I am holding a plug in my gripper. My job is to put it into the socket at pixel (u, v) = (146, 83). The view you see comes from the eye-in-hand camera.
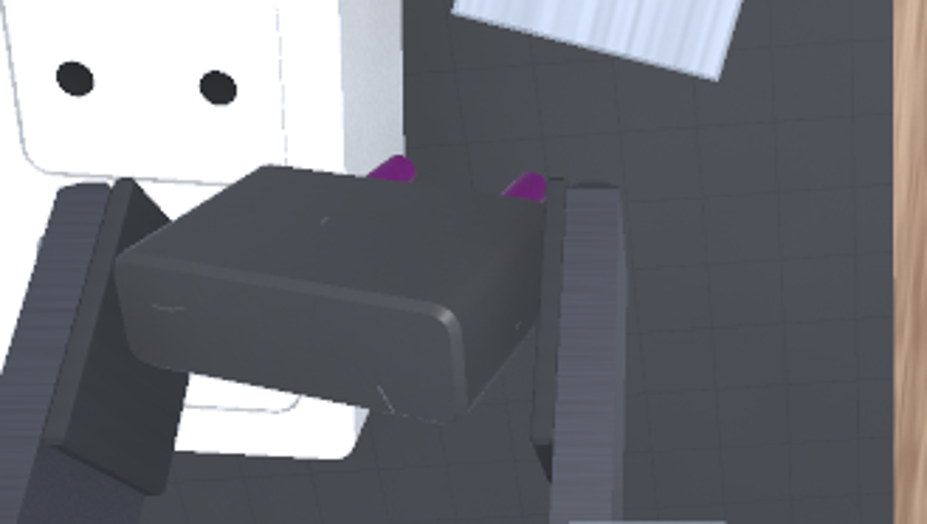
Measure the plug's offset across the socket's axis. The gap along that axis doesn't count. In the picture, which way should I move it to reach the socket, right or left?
left
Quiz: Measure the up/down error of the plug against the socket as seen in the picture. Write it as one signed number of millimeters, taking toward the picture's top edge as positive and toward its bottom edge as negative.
-10 mm
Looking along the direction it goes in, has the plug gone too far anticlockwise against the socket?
Yes
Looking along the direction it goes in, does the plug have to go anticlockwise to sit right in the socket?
No
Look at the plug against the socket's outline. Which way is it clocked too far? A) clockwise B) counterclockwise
B
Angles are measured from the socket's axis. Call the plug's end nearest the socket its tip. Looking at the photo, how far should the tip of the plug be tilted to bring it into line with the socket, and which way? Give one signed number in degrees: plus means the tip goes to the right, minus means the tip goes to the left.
-17°
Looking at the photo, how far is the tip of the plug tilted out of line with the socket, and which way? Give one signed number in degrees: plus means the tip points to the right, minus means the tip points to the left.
17°
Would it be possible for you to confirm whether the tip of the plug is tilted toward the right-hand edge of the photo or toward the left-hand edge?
It is tilted toward the right-hand edge.
